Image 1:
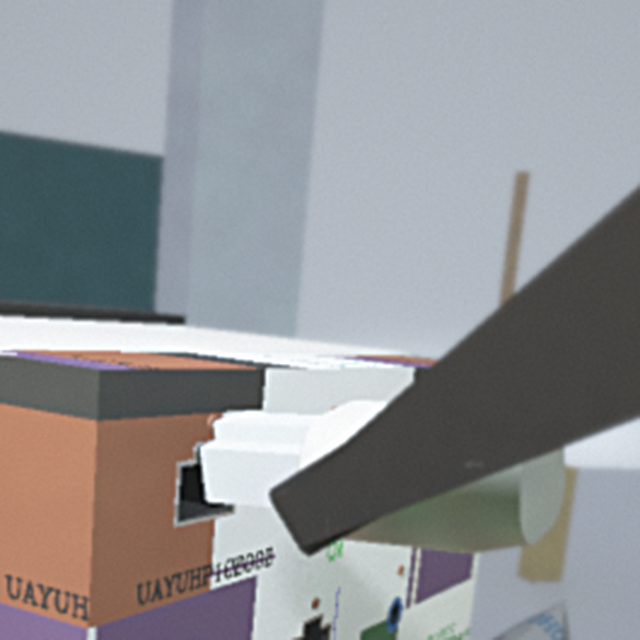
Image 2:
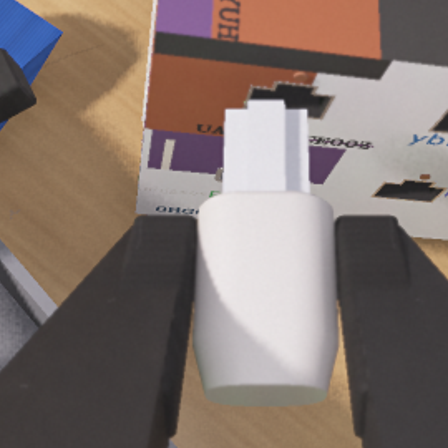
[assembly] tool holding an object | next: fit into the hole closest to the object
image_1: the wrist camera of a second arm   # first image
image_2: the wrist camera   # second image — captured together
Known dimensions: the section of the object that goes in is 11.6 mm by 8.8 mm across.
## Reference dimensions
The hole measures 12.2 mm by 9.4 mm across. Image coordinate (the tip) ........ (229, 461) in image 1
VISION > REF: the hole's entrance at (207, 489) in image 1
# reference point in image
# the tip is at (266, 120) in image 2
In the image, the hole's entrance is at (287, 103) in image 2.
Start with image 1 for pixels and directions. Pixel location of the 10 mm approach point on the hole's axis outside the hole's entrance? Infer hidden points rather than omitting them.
(272, 502)
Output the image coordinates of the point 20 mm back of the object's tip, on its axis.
(375, 471)
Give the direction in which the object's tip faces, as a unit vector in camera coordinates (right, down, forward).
[-0.87, -0.10, 0.48]
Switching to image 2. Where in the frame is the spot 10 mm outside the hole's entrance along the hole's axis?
(287, 161)
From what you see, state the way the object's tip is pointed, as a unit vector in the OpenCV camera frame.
[0.00, -0.87, 0.49]
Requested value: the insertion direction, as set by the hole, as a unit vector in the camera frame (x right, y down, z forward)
[0.02, -0.92, 0.40]
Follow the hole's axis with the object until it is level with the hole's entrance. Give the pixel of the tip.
(267, 84)
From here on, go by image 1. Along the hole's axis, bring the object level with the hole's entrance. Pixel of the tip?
(189, 453)
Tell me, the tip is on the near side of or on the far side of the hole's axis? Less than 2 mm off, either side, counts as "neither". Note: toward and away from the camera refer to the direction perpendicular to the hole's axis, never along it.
near side
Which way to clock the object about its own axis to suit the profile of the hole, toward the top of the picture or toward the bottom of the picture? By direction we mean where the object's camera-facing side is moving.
up
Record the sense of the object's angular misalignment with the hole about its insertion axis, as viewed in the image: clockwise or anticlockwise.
anticlockwise
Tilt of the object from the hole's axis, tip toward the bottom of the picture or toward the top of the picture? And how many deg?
5.6° down
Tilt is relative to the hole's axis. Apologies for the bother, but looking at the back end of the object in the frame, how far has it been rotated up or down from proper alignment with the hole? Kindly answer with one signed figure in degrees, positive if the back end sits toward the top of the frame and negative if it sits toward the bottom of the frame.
+5.6°
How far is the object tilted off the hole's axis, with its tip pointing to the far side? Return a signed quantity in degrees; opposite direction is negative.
+1.2
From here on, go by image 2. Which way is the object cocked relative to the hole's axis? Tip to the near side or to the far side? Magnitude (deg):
5.6° to the far side
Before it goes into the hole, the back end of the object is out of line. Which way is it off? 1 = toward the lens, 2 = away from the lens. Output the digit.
1
